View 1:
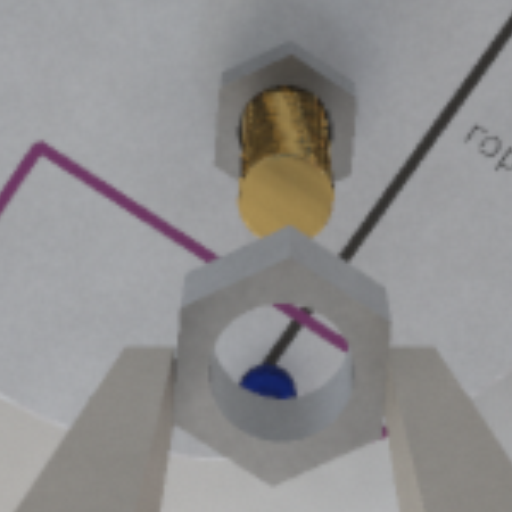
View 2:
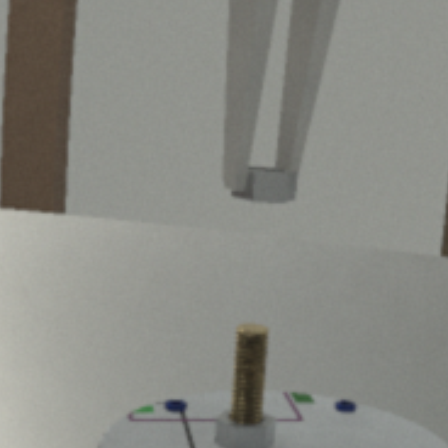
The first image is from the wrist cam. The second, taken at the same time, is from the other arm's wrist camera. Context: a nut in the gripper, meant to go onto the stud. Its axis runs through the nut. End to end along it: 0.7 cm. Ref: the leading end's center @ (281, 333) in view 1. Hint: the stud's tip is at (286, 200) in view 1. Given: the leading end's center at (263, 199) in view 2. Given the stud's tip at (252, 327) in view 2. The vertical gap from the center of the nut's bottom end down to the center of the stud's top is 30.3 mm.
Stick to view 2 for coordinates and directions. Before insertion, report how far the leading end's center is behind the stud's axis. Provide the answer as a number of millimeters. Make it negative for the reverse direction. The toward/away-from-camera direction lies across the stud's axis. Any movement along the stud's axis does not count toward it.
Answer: 0.3

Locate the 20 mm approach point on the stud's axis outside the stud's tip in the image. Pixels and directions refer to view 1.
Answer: (287, 281)

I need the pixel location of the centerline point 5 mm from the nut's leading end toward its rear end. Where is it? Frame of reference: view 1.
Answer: (281, 362)

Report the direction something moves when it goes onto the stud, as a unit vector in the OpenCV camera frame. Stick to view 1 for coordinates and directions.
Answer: [0.00, -0.18, 0.98]

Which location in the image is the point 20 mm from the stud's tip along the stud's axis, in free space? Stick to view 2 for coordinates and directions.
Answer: (258, 243)

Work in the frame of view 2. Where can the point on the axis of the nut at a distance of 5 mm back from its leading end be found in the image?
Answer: (265, 177)

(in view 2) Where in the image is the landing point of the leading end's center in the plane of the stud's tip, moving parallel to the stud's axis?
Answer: (254, 327)

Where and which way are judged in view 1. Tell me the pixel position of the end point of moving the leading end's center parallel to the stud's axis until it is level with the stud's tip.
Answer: (281, 200)

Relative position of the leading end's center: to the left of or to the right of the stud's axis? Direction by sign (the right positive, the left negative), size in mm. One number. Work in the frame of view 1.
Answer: -0.4

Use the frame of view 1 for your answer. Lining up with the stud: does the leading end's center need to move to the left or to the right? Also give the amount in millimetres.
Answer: 0.4 mm right
